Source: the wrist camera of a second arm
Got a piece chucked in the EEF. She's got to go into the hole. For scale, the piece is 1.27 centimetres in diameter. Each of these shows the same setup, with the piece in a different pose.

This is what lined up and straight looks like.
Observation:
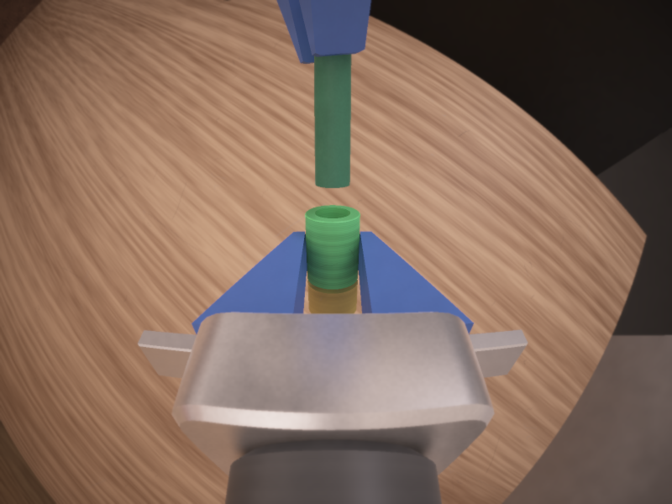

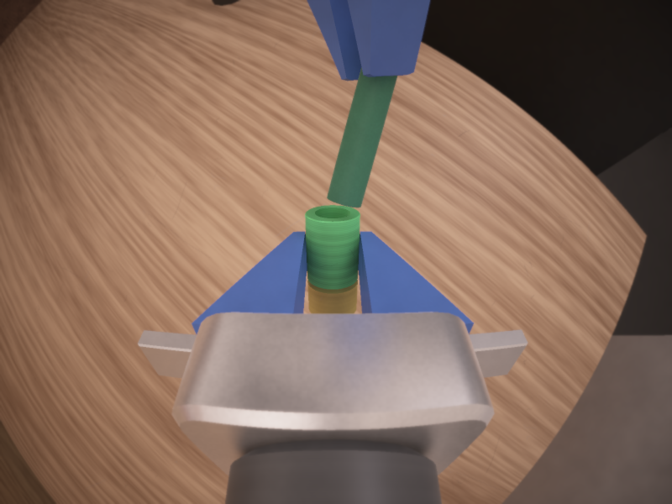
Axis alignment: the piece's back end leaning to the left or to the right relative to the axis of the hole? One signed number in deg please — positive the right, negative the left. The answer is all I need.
14
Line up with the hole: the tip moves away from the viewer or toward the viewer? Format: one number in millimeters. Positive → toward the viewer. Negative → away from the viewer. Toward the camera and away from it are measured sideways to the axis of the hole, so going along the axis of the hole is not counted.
-4.3
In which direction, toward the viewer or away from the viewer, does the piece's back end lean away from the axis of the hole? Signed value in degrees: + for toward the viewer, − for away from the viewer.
-5
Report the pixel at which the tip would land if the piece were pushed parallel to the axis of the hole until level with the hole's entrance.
(343, 216)
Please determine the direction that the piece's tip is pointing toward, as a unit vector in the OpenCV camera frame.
[-0.25, 0.90, 0.35]

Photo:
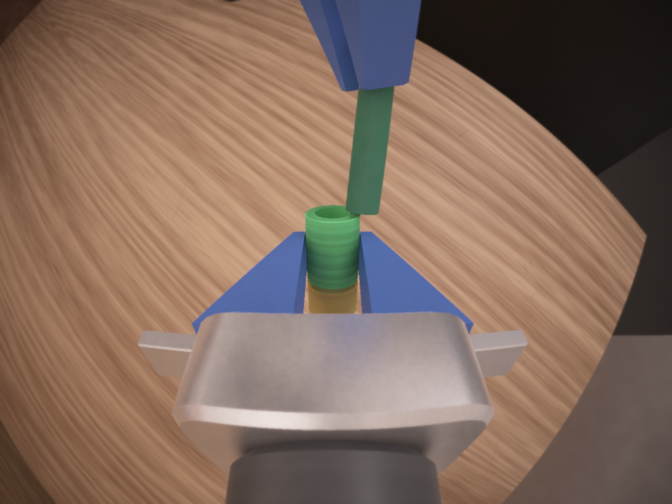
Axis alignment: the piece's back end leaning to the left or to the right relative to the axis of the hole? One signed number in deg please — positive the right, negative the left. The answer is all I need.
5
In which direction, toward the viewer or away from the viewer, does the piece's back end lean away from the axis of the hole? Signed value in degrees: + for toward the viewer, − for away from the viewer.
-5
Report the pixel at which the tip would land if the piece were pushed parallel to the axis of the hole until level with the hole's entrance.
(362, 213)
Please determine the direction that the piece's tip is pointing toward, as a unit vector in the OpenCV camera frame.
[-0.10, 0.93, 0.36]

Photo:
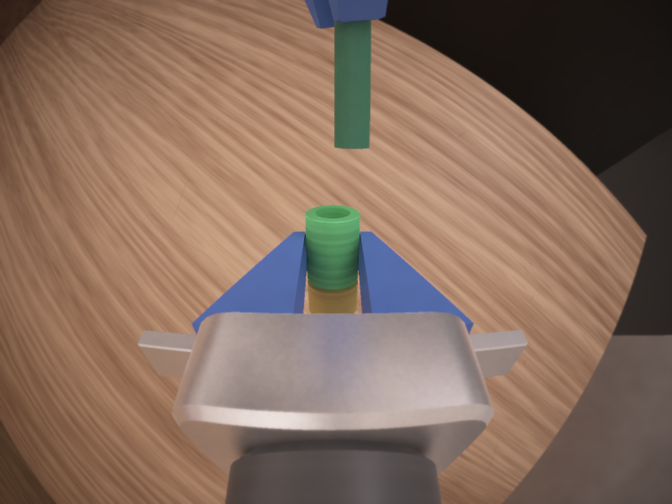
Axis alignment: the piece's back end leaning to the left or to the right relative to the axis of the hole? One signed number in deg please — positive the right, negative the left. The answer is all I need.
0
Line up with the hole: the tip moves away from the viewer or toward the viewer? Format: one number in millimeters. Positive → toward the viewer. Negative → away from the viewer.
1.5
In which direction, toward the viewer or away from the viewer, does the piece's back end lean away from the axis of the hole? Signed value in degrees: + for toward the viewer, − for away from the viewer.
0
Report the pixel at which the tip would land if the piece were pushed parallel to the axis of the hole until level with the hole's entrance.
(350, 211)
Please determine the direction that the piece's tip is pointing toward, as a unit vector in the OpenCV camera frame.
[0.00, 0.90, 0.43]

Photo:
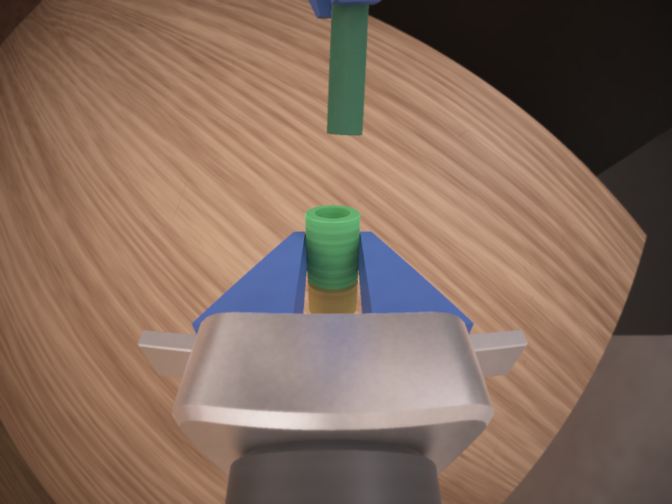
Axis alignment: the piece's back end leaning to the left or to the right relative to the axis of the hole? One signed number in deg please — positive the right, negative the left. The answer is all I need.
2
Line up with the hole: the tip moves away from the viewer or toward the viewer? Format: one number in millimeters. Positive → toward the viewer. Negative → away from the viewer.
1.4
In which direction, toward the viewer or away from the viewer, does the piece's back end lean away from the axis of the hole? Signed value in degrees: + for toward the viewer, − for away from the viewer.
1
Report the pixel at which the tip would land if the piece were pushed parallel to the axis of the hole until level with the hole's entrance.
(343, 211)
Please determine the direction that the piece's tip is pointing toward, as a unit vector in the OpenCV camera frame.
[-0.04, 0.90, 0.44]

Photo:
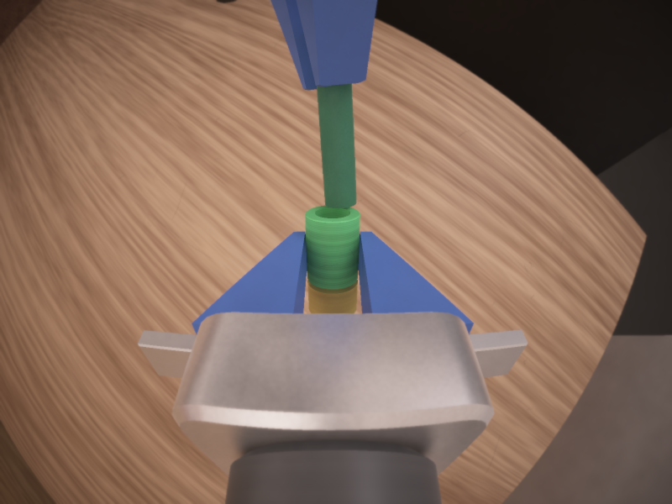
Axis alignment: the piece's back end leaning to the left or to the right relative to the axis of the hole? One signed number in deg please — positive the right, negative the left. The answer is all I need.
-3
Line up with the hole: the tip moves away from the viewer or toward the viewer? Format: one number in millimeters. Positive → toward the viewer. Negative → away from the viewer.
8.7
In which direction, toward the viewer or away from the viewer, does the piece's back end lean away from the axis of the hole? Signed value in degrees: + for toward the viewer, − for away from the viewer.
4
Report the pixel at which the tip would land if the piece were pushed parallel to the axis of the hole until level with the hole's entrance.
(340, 206)
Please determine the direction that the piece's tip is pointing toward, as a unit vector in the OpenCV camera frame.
[0.06, 0.87, 0.49]

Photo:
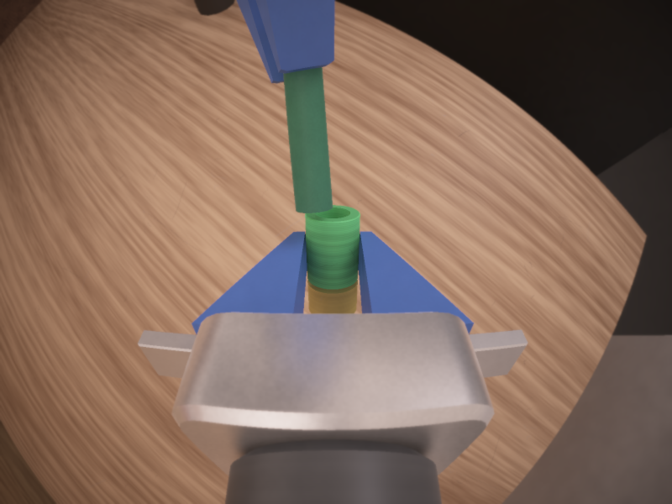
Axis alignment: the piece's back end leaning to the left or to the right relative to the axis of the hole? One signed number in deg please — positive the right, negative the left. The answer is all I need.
-4
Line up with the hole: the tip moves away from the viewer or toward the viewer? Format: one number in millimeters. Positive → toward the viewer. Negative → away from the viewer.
-10.2
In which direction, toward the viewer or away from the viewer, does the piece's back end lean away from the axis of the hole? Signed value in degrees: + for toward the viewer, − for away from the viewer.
-5
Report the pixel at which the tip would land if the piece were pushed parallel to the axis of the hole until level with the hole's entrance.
(314, 221)
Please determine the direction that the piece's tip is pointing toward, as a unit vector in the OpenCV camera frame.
[0.07, 0.93, 0.36]

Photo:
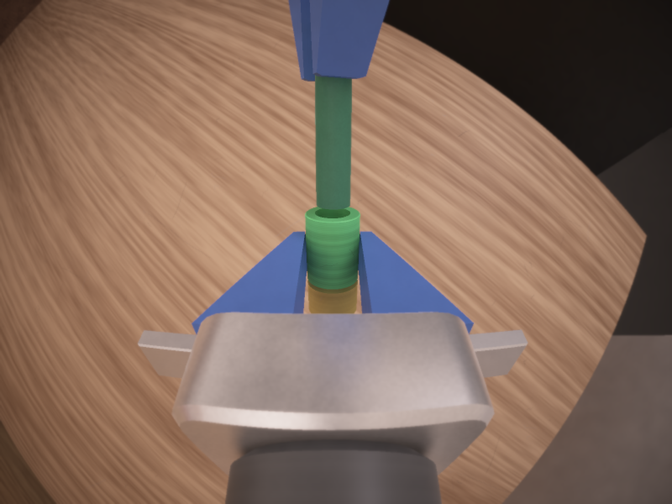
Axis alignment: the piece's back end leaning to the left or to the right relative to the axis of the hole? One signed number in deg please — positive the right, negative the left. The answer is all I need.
0
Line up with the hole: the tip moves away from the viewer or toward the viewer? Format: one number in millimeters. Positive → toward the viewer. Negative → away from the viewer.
0.0
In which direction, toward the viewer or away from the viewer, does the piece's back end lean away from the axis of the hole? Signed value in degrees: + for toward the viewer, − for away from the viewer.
0
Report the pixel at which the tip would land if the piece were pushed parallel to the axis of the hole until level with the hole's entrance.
(333, 212)
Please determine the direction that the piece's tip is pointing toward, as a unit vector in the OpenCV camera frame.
[0.00, 0.90, 0.43]
